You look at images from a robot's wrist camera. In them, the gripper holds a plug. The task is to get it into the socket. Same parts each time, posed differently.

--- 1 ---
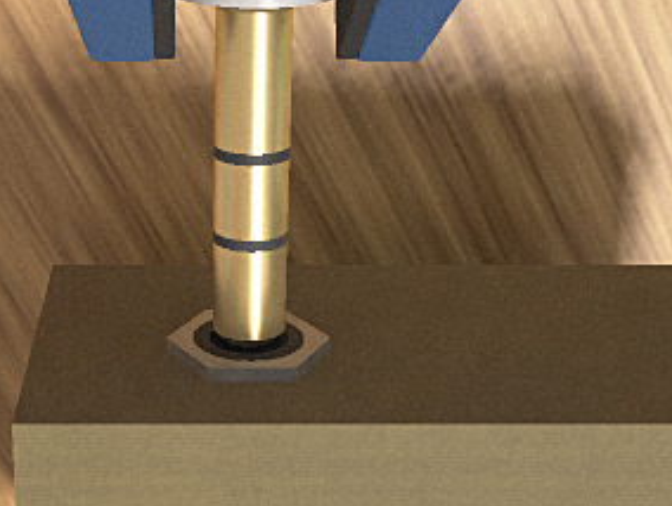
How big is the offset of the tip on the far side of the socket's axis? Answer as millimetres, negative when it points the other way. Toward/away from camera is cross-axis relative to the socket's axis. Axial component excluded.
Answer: 0.0

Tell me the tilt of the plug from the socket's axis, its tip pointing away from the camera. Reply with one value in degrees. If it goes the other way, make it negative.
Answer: 0

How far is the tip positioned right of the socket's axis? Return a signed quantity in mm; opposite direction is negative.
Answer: 0.0

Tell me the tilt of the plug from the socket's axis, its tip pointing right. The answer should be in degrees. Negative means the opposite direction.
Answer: 0

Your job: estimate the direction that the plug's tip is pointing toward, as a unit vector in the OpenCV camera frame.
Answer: [0.00, 0.95, 0.32]

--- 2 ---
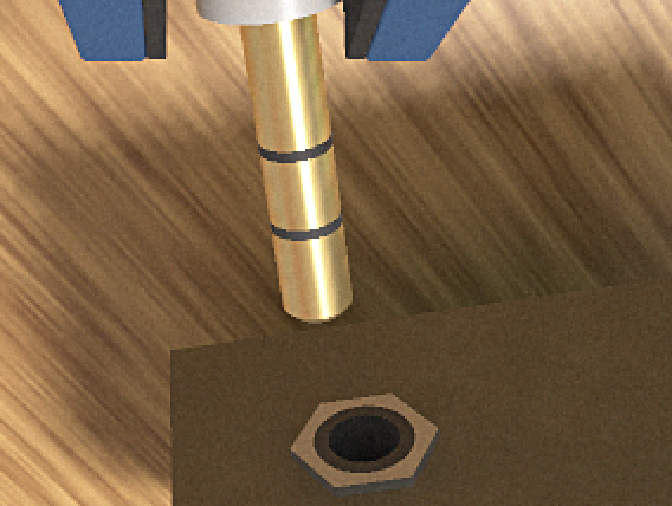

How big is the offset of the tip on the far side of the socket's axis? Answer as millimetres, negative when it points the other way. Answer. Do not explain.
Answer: -0.1

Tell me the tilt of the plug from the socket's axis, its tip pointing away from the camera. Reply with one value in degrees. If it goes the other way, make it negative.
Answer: -3

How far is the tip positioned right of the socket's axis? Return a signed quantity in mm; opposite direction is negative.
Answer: -2.6

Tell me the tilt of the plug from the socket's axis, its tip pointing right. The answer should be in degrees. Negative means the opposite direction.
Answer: 0

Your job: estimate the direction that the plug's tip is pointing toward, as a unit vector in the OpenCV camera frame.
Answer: [0.17, 0.88, 0.45]

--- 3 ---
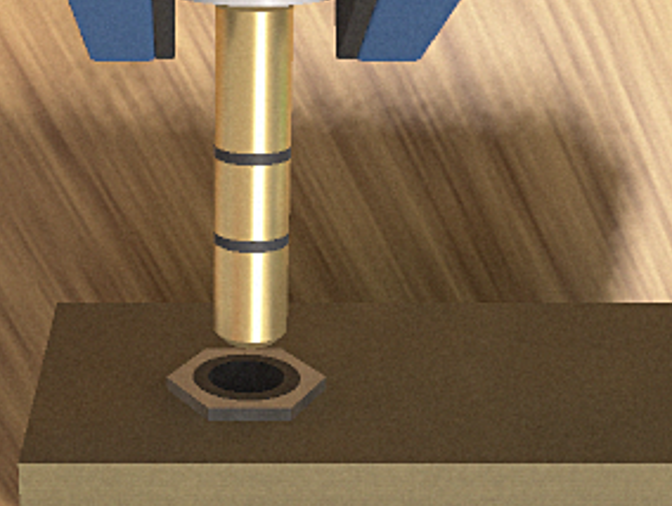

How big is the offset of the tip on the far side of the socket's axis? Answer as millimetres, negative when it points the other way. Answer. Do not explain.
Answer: -3.1

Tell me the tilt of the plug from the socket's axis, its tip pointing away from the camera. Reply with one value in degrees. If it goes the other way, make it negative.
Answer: 0

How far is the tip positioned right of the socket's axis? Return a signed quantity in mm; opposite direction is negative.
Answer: 0.3

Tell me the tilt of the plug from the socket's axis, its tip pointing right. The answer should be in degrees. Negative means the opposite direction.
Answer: 0

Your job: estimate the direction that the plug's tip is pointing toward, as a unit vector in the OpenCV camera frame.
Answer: [0.00, 0.95, 0.30]

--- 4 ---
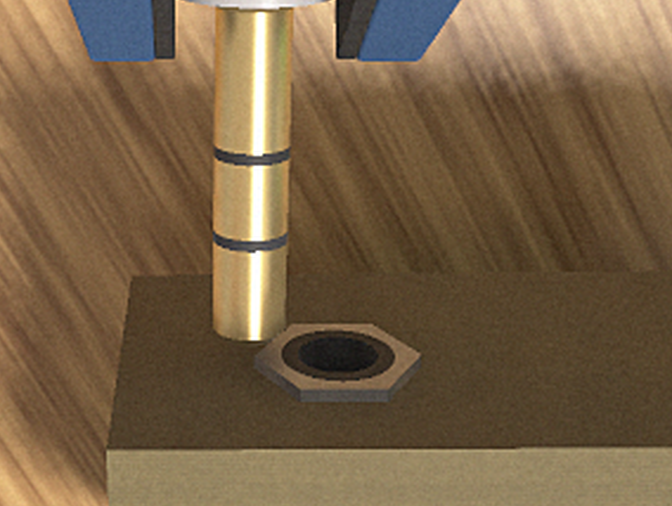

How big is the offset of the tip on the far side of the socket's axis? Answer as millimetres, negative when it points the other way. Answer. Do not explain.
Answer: 1.1

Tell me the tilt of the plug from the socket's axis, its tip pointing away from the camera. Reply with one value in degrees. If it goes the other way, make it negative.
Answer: -2

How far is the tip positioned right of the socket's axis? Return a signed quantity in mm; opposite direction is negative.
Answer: -7.8

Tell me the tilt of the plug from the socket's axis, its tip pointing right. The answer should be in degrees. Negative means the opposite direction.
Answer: -1

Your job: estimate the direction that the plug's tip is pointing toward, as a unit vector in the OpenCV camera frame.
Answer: [0.00, 0.95, 0.32]

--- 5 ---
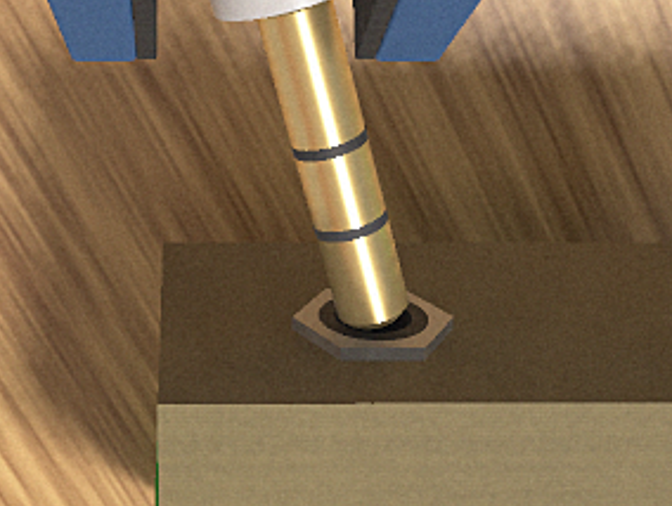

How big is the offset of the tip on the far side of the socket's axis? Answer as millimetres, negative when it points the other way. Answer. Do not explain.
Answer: -1.6

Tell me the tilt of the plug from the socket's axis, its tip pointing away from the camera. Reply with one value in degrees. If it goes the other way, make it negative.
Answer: 3

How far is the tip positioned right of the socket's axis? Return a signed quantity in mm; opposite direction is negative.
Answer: 0.2

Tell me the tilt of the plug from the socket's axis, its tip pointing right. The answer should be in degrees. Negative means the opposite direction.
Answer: 16

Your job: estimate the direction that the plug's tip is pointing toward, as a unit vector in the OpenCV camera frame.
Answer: [0.28, 0.90, 0.34]

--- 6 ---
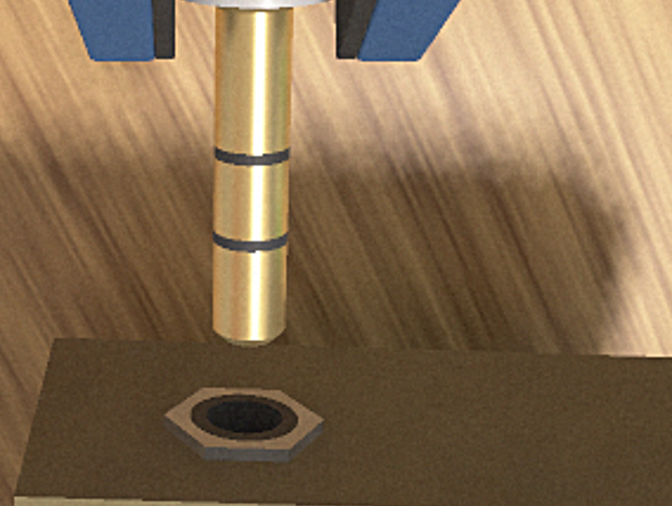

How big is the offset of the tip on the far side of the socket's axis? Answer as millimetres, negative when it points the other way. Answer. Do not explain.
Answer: -1.3

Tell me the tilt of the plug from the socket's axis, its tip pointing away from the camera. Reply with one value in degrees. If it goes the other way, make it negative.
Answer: 3

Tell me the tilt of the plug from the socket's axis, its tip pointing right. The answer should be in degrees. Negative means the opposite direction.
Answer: 2

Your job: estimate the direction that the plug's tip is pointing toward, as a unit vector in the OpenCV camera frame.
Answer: [0.00, 0.95, 0.32]

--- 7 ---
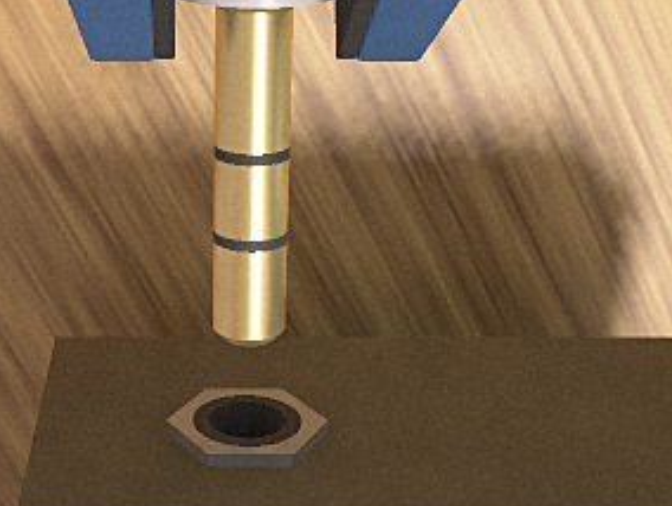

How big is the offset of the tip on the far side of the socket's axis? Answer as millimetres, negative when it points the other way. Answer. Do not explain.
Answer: 0.1

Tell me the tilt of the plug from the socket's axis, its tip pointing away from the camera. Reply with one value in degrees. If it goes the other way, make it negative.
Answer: 0

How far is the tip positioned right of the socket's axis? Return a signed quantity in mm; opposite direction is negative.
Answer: 0.0

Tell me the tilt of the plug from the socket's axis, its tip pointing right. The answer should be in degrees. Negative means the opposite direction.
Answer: 0

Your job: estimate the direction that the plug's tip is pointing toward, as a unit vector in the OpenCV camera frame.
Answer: [0.00, 0.95, 0.32]
